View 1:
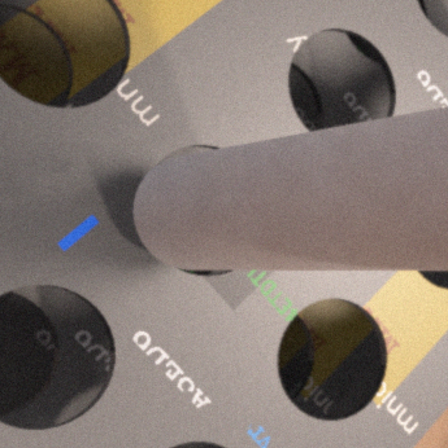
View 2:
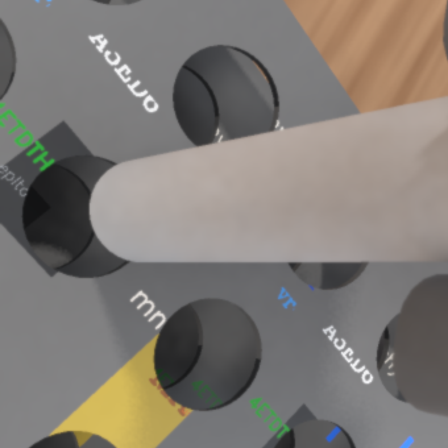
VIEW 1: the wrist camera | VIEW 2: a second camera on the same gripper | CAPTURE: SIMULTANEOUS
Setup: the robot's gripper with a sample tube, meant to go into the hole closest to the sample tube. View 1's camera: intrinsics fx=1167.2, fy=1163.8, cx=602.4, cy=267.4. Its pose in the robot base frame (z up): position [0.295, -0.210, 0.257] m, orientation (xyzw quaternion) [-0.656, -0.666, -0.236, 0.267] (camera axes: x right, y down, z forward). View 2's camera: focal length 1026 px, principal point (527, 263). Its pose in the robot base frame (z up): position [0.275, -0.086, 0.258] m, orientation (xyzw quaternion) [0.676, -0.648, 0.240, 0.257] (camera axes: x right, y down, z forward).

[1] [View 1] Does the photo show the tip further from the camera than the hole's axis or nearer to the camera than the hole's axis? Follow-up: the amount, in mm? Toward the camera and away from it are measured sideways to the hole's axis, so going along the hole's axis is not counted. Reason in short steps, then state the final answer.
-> View 1: tip at (188, 213), hole at (206, 210)
View 2: tip at (139, 211), hole at (88, 216)
Let g be the gap along the axis, d the offset away from view 1's camera, and s the offset downward in view 1
s ≈ -0.1 mm
In view 1 it looks -2.4 mm out along the axis: 0.4 g + 0.92 d = -2.4
In view 2 it looks 7.5 mm out along the axis: 0.31 g - 0.94 d - 0.17 s = 7.5
Solving: g = 7.0 mm, d = -5.7 mm
So: 5.7 mm nearer
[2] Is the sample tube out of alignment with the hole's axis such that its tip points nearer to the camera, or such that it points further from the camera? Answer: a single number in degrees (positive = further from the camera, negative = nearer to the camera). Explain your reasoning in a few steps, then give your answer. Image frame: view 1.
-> If it were straight, the sample tube would be seen about 23° from end-on
It's seen about 22° from end-on
Its back end leans 23 - 22 = 1° nearer to the camera, so its tip points further from the camera
So: 1
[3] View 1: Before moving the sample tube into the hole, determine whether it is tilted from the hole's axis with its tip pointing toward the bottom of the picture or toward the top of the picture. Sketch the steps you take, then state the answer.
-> Tip at (188, 213)
50 mm back along its center line: (372, 196)
If it were straight, that would be at (374, 180)
The difference has a component of 15.9 px toward the bottom of the picture
At about 9.33 px/mm, that's 15.9 / 9.33 = 1.7 mm
Its back end leans asin(1.7 / 50) = 2° that way, so its tip points toward the top of the picture
So: Up
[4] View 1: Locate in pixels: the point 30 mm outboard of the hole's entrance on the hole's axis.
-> (303, 193)
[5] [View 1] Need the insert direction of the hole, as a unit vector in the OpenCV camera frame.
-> [-0.66, 0.04, 0.75]
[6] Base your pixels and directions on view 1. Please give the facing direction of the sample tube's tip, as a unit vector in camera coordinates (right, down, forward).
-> [-0.66, 0.00, 0.75]
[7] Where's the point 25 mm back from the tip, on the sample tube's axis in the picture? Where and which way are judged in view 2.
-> (208, 204)
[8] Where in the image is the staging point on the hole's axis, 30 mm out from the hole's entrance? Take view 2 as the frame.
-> (162, 217)
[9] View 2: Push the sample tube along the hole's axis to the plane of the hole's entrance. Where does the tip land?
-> (123, 211)
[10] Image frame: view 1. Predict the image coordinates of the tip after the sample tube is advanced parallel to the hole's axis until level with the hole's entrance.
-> (169, 216)
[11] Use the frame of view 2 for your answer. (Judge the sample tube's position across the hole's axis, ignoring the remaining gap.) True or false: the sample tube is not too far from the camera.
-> False
